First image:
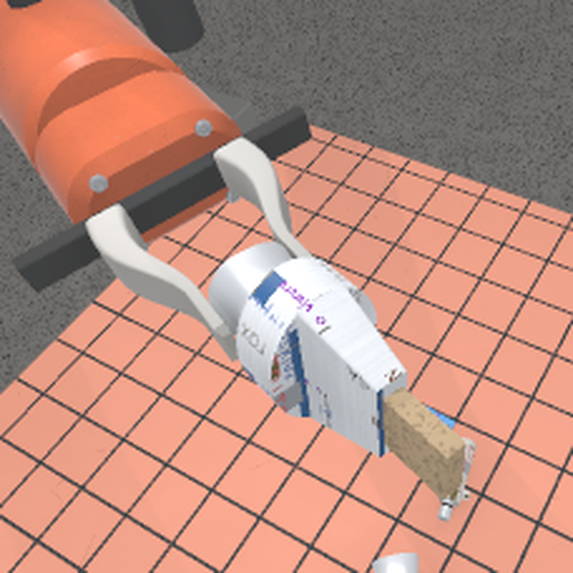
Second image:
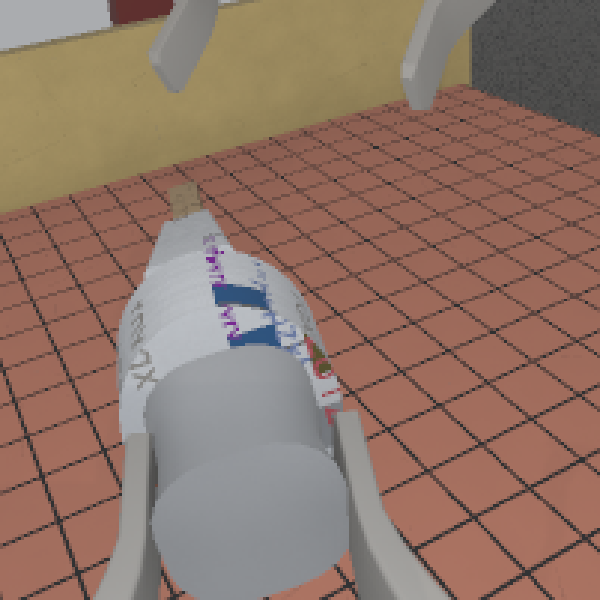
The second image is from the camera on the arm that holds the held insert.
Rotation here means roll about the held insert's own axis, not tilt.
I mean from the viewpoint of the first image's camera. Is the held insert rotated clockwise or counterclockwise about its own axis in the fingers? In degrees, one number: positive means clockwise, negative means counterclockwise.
11
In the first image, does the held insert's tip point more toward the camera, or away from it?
toward
